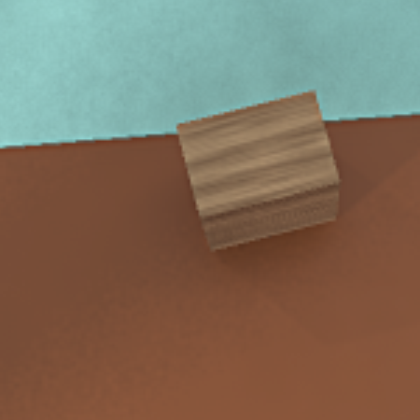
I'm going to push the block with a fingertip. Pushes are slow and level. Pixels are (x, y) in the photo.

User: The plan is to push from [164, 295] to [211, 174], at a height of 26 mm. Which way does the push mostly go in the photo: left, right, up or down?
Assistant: up

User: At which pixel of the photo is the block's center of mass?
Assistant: [260, 174]

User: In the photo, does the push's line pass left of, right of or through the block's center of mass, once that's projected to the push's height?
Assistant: Left of it

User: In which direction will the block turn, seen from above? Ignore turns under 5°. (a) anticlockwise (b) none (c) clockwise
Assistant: c
